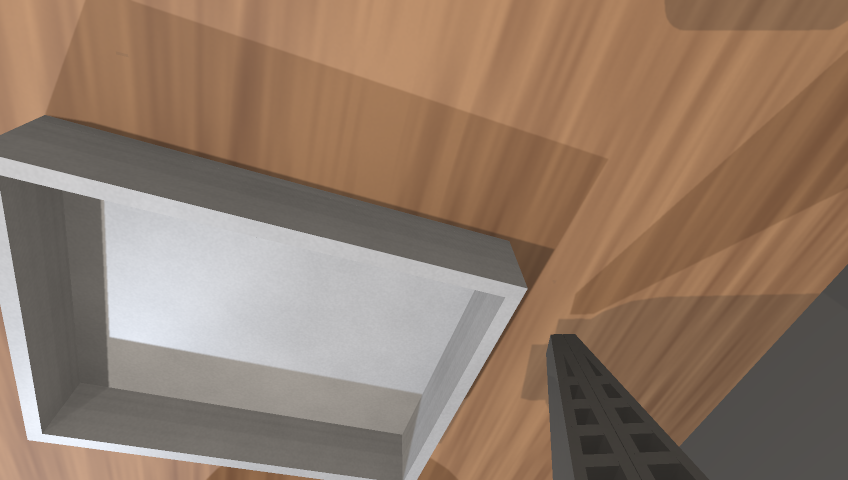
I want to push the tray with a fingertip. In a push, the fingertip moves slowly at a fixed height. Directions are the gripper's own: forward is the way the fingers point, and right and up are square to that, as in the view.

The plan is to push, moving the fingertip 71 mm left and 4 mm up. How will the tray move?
It slides along with almost no turn.

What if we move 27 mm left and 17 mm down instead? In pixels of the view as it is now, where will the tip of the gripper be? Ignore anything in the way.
(468, 383)
